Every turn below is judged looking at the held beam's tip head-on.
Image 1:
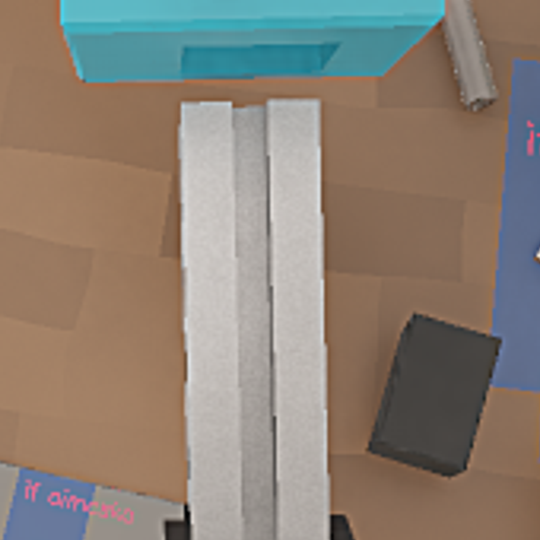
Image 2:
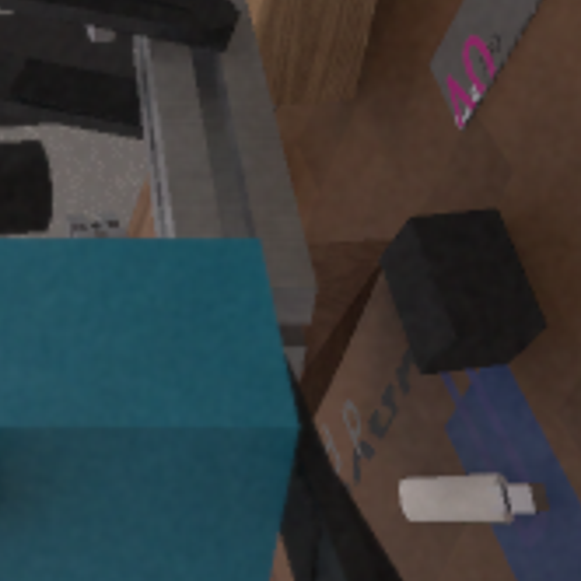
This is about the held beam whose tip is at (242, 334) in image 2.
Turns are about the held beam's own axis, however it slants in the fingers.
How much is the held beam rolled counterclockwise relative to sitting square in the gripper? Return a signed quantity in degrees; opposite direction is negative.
0
